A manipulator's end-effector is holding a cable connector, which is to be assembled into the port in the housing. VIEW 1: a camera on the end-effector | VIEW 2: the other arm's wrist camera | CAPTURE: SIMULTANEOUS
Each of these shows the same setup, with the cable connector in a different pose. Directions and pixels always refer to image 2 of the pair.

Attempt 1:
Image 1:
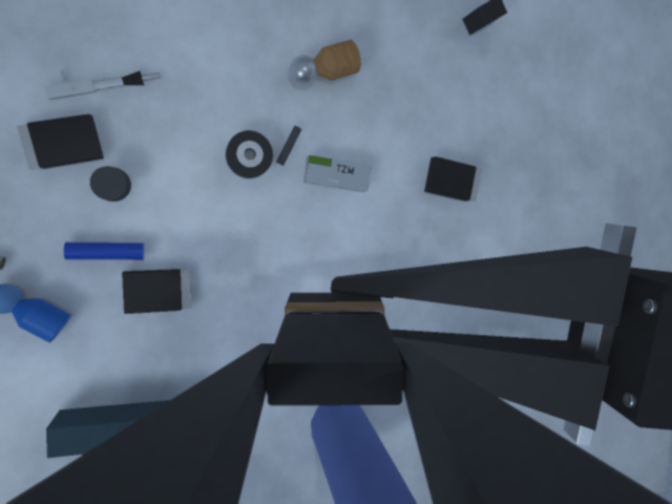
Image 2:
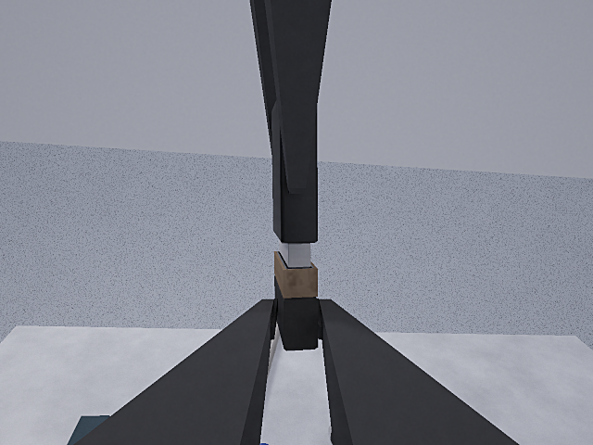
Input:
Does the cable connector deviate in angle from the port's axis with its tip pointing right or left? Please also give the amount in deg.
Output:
0 deg

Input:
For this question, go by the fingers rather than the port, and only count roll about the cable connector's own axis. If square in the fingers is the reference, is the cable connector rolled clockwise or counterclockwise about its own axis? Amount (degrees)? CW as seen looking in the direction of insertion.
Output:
0 deg

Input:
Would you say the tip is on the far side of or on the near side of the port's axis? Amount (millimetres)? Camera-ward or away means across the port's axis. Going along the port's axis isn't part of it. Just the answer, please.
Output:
0 mm
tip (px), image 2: (293, 258)

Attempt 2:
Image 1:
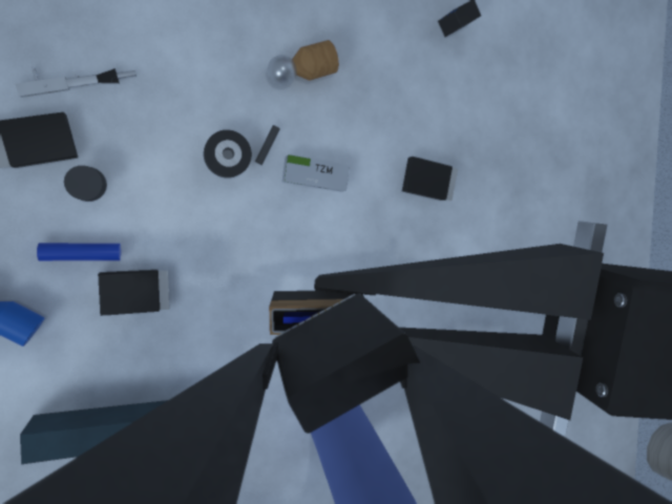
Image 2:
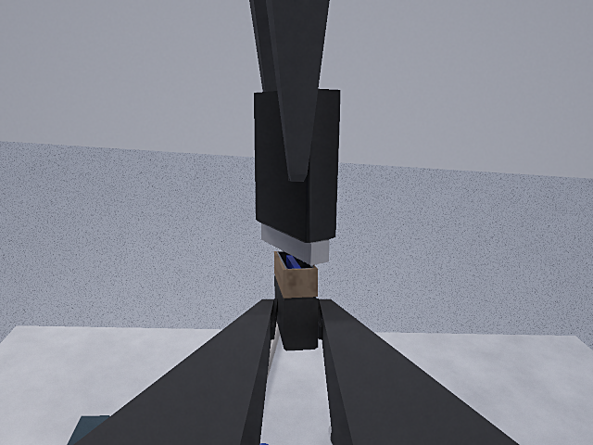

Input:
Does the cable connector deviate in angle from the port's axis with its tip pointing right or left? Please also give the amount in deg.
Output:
left, 1 deg

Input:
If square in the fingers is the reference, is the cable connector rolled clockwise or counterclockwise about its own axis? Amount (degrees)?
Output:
counterclockwise, 26 deg

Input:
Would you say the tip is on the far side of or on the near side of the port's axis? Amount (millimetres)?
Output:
0 mm
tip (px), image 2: (292, 250)

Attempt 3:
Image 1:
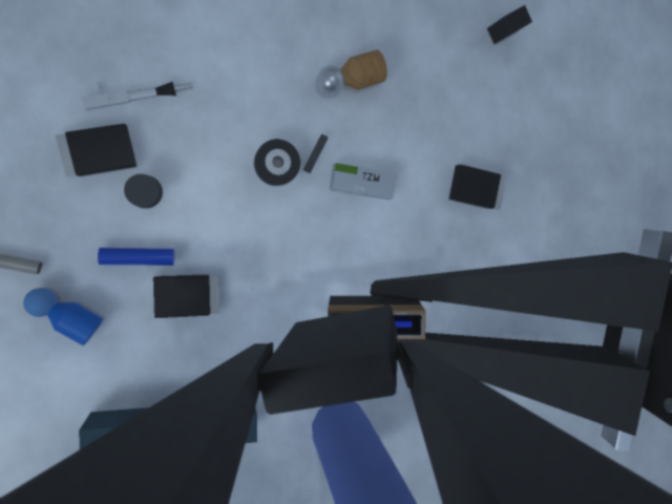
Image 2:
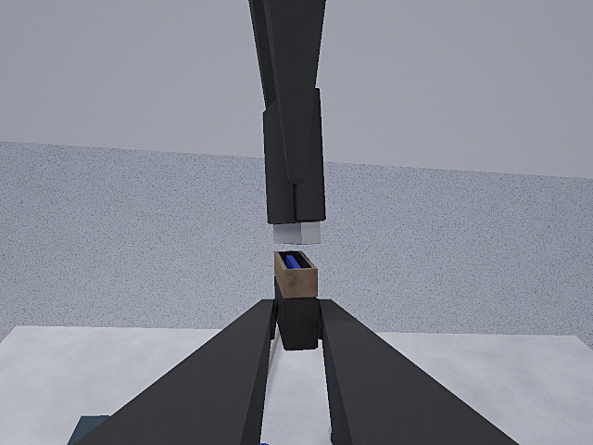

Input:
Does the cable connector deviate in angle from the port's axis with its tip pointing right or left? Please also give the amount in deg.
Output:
right, 2 deg

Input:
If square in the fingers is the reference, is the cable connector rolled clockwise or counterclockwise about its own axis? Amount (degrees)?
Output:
counterclockwise, 13 deg

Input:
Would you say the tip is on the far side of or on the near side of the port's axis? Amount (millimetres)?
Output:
far side, 10 mm
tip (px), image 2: (295, 243)
